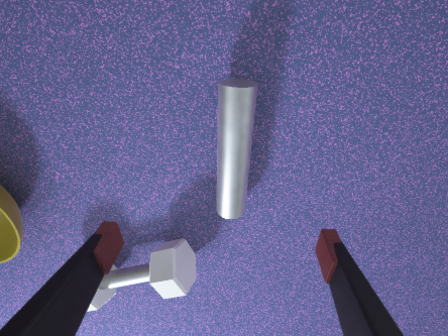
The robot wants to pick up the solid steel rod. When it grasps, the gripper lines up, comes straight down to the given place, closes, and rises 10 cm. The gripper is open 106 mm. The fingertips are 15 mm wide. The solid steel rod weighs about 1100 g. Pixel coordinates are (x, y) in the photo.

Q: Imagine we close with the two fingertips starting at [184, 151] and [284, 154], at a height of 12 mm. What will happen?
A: It's held firmly, and lifts cleanly.
